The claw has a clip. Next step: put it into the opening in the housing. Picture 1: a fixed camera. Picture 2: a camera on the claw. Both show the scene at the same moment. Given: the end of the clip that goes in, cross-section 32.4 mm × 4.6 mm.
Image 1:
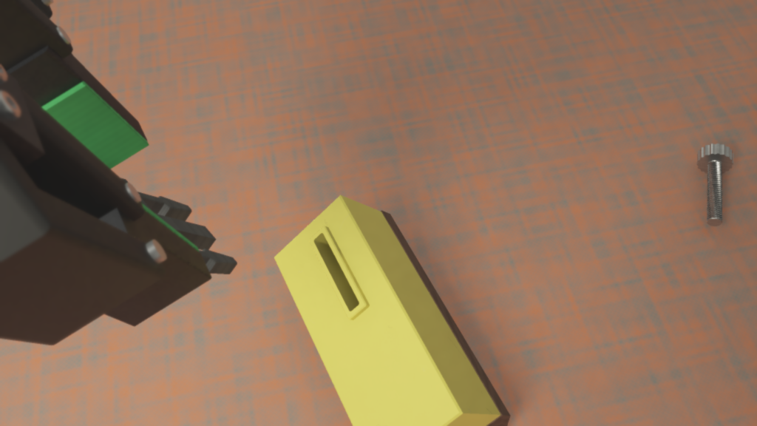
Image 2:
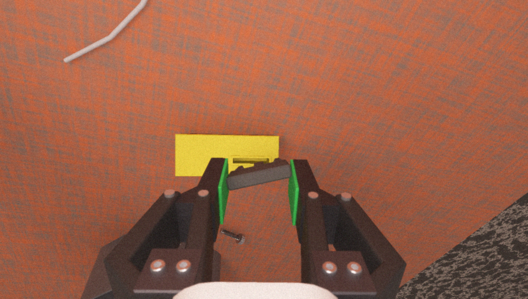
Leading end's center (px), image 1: [207, 238]
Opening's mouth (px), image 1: [335, 271]
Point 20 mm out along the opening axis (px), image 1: [299, 260]
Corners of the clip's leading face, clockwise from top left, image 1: [187, 204], [238, 263], [229, 275], [179, 216]
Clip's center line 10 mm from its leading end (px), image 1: [183, 233]
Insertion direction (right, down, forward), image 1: [0.56, 0.23, 0.79]
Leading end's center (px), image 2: [259, 165]
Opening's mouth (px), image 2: [251, 160]
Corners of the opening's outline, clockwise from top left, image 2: [232, 157], [269, 158], [269, 163], [232, 163]
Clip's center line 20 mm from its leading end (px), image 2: [259, 170]
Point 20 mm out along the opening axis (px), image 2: [252, 163]
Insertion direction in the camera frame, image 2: [-0.10, -0.08, 0.99]
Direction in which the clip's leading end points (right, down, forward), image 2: [-0.02, -0.11, 0.99]
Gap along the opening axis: 56.8 mm
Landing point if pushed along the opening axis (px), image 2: [254, 156]
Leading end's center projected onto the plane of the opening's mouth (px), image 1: [325, 271]
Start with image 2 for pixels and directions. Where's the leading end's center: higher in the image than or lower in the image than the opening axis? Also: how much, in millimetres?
3.5 mm higher
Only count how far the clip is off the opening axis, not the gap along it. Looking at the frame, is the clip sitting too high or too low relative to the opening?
Too high
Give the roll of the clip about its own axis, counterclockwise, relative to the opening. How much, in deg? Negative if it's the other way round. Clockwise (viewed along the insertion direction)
+14
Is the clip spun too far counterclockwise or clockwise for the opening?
Counterclockwise
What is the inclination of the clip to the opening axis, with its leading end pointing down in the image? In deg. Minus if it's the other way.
-2
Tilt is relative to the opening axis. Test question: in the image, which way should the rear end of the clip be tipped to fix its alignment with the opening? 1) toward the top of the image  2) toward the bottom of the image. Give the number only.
1
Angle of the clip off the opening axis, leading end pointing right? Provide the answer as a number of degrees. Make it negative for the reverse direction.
+5
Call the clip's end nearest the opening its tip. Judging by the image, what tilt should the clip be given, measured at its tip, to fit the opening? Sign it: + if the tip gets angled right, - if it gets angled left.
-5°
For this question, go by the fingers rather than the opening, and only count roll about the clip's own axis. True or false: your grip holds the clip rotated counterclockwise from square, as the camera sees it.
True
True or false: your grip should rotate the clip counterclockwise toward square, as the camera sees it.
False
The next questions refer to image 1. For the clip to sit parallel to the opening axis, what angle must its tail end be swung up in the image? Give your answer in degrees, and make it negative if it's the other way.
+2
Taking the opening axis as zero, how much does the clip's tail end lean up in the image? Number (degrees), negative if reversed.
-2
